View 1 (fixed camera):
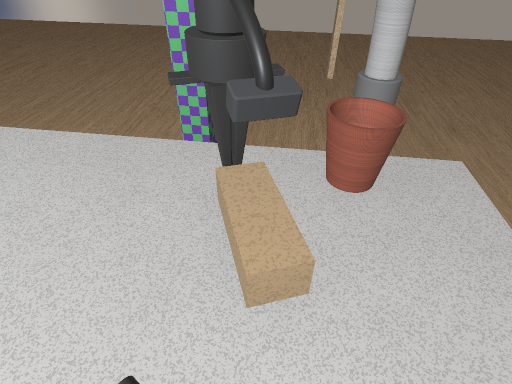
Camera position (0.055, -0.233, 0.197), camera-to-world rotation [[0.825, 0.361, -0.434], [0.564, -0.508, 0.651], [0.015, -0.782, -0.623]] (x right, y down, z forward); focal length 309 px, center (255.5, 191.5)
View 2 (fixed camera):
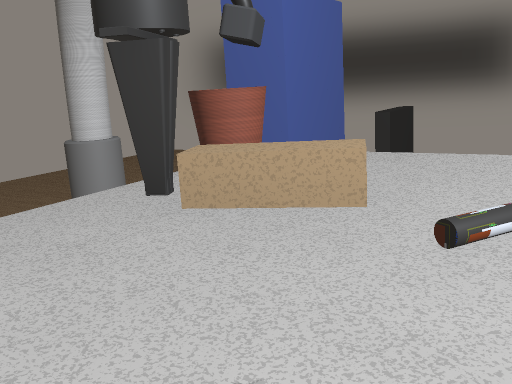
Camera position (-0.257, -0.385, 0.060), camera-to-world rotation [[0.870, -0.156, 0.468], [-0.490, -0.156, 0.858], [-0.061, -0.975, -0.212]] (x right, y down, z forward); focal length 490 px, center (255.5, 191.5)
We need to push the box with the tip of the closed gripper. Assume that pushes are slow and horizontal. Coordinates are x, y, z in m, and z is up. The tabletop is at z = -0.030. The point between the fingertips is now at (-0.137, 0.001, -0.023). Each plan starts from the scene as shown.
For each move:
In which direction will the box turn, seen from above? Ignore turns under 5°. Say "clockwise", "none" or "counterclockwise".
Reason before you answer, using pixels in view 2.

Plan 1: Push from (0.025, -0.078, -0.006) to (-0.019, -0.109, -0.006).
Center of mass: (275, 173)
Path: (374, 159) to (358, 171)
Looking along the push, its line passes 0.066 m left of the center of mass.
Pushing on the left turns it clockwise.
Answer: clockwise

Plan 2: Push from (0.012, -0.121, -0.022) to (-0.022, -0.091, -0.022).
Center of mass: (275, 173)
Path: (401, 187) to (340, 188)
The line of the push goes through the center of mass.
That leaves almost no lever to turn it.
Answer: none

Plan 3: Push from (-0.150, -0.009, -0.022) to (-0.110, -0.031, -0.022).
Center of mass: (275, 173)
Path: (148, 197) to (205, 193)
The line of the push goes through the center of mass.
That leaves almost no lever to turn it.
Answer: none

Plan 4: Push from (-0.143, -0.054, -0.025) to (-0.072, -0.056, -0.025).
Center of mass: (275, 173)
Path: (176, 210) to (263, 195)
Looking along the push, its line passes 0.001 m left of the center of mass.
The fingertip meets that side 51° from head-on, so it slides along it, and the force ends up left of the center of mass.
That turns it clockwise.
Answer: clockwise

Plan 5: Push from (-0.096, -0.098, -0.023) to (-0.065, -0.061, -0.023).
Center of mass: (275, 173)
Path: (262, 207) to (273, 192)
Looking along the push, its line passes 0.001 m left of the center of mass.
That leaves almost no lever to turn it.
Answer: none

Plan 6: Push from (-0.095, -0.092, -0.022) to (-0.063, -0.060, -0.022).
Center of mass: (275, 173)
Path: (260, 205) to (274, 191)
The line of the push goes through the center of mass.
That leaves almost no lever to turn it.
Answer: none

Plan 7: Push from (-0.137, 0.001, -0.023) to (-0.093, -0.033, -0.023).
Center of mass: (275, 173)
Path: (160, 193) to (225, 191)
The line of the push goes through the center of mass.
That leaves almost no lever to turn it.
Answer: none

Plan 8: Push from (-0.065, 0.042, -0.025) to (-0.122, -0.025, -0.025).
Center of mass: (275, 173)
Path: (218, 177) to (188, 199)
Looking along the push, its line passes 0.068 m right of the center of mass.
Pushing on the right turns it counterclockwise.
Answer: counterclockwise
